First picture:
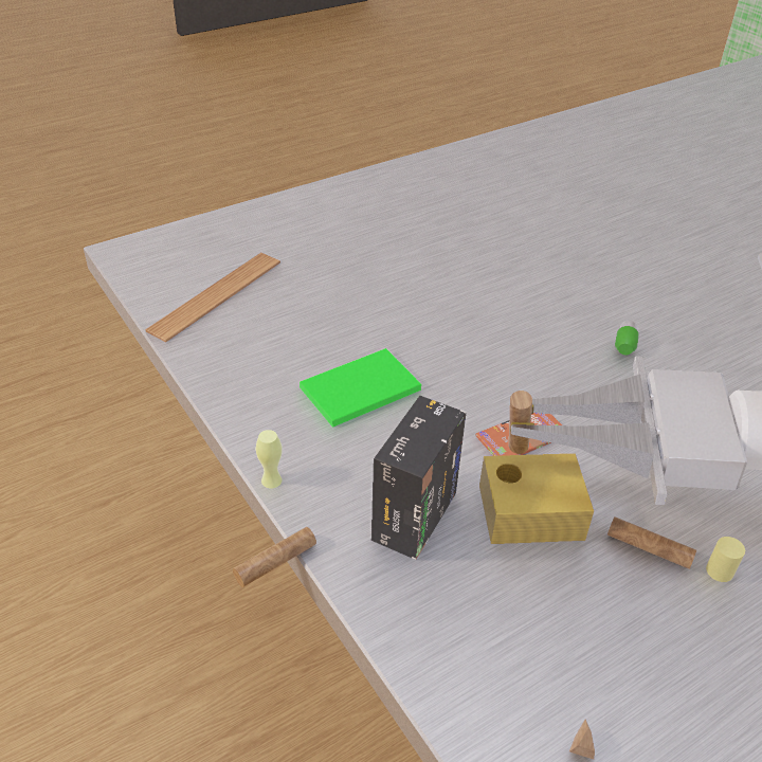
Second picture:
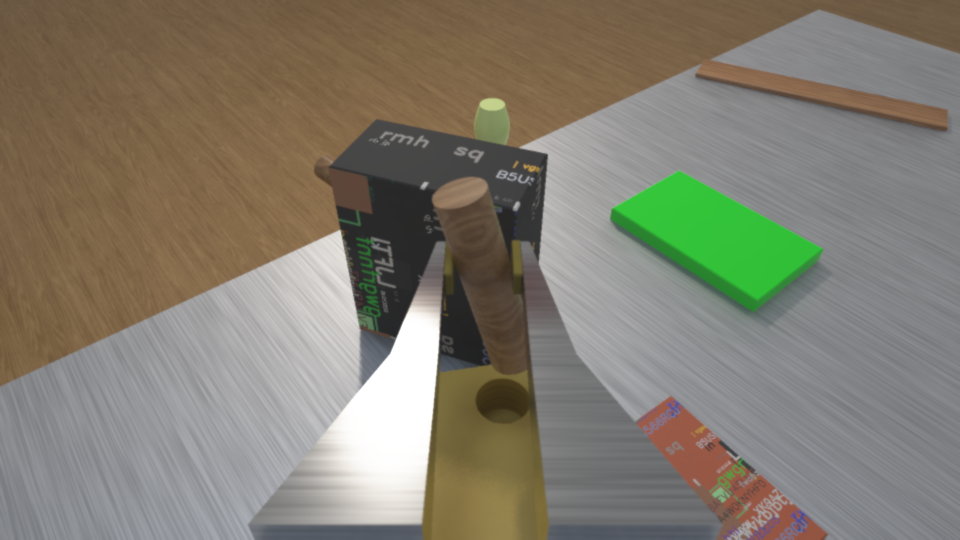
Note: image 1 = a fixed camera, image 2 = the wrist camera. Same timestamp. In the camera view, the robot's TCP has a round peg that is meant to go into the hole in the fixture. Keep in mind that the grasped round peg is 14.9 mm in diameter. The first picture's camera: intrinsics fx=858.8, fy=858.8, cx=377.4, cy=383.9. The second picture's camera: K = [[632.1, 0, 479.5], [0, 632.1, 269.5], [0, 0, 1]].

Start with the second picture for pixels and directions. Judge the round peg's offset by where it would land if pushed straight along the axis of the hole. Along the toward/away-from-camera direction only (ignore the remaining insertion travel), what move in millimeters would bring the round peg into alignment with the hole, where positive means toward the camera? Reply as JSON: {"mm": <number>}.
{"mm": -3}
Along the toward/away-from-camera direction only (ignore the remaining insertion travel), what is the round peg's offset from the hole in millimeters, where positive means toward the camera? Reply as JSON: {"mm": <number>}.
{"mm": 3}
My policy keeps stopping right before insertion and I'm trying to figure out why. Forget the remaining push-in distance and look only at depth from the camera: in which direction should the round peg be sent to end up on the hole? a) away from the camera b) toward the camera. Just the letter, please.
a
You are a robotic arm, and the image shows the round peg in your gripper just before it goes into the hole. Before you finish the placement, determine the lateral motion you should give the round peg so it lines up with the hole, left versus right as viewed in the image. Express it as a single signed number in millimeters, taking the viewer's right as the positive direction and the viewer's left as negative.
-3 mm
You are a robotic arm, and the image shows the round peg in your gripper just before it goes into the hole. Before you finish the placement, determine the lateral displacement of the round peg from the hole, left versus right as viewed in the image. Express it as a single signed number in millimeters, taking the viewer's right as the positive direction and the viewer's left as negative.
+3 mm
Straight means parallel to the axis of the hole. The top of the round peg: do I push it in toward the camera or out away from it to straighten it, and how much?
In toward the camera, 5 degrees
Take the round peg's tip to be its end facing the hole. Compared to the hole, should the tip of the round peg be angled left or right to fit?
Left.
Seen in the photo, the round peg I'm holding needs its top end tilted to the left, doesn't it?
No
